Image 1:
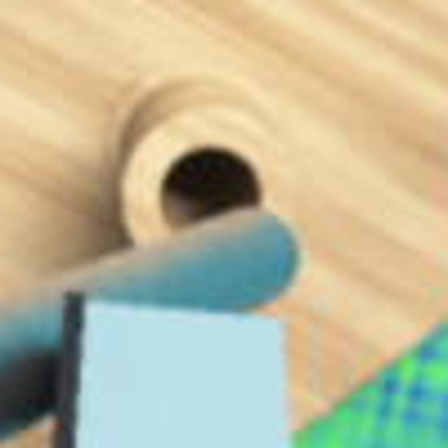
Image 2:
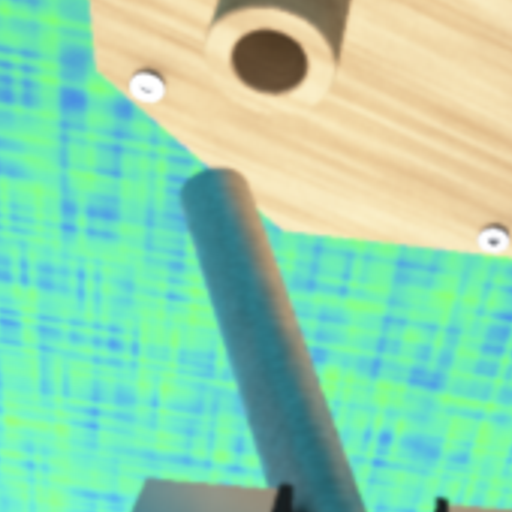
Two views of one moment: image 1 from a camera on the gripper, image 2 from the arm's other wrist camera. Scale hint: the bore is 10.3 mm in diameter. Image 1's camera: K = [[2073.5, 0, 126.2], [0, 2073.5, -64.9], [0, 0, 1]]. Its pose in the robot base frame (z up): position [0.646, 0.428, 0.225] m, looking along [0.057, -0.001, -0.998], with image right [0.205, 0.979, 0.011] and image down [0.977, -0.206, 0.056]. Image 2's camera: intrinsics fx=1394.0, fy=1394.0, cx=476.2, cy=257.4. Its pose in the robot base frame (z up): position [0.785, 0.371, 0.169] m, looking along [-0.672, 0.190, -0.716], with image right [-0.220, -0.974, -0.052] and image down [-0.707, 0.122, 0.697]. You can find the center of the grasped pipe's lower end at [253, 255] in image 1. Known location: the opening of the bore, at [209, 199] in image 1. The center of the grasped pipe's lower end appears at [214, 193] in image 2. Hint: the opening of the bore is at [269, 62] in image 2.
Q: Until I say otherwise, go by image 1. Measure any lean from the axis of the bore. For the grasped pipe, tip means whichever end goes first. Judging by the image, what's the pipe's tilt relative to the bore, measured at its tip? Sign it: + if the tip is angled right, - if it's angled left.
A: 22.9°

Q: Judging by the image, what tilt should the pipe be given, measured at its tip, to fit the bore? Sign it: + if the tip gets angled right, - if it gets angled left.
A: -22.9°

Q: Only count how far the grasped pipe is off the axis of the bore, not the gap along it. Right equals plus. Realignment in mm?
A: -2 mm

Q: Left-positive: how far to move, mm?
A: 2 mm

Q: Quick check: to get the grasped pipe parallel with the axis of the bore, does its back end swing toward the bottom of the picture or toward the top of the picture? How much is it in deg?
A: Down, 2.9 degrees

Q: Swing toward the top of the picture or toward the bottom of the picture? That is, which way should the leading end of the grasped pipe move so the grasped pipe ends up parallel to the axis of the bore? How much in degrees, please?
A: Up, 2.9 degrees

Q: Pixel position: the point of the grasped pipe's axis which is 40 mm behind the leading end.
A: [68, 337]

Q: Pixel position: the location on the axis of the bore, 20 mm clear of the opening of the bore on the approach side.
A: [220, 239]

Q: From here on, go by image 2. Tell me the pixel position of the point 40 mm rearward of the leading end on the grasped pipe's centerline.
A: [301, 453]

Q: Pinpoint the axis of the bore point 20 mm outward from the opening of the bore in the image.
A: [244, 159]

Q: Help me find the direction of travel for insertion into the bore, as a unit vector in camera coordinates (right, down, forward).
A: [0.05, -0.70, 0.72]

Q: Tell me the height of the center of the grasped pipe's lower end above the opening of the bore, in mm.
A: 27 mm

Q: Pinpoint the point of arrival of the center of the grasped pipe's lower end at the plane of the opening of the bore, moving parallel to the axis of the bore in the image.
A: [251, 61]

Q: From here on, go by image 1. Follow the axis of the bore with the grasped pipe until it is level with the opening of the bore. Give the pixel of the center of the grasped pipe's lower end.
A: [234, 200]
